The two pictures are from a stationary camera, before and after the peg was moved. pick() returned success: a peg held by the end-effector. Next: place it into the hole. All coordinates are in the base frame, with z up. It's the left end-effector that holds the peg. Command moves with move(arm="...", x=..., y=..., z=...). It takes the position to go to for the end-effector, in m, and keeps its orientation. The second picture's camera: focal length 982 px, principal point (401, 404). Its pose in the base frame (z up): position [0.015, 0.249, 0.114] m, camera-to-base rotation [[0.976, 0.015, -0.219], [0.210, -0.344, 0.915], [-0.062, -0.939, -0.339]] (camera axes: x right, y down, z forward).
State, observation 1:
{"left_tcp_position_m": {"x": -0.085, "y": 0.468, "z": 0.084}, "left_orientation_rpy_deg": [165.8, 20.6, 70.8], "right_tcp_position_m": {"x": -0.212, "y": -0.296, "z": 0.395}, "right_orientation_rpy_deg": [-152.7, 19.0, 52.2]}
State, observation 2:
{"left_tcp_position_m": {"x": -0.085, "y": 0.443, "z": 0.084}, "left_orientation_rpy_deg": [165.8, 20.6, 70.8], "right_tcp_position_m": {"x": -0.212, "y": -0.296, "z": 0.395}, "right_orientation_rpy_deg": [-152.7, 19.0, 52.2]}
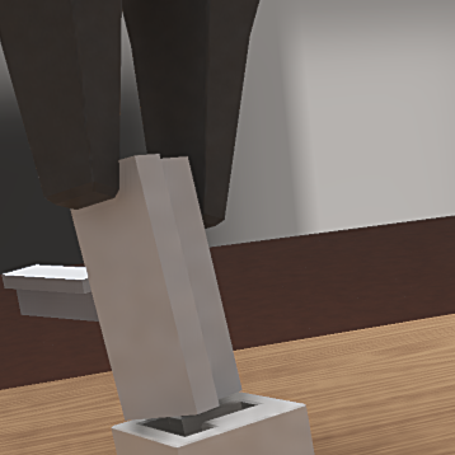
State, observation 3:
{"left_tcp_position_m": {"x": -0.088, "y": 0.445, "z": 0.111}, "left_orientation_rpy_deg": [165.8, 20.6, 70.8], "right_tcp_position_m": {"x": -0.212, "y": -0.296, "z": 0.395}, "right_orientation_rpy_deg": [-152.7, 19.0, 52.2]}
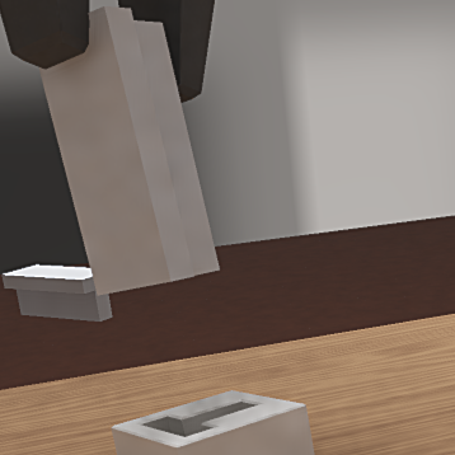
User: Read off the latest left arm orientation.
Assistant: [165.8, 20.6, 70.8]

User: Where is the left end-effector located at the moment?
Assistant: {"x": -0.088, "y": 0.445, "z": 0.111}

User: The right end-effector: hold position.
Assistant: move(arm="right", x=-0.212, y=-0.296, z=0.395)
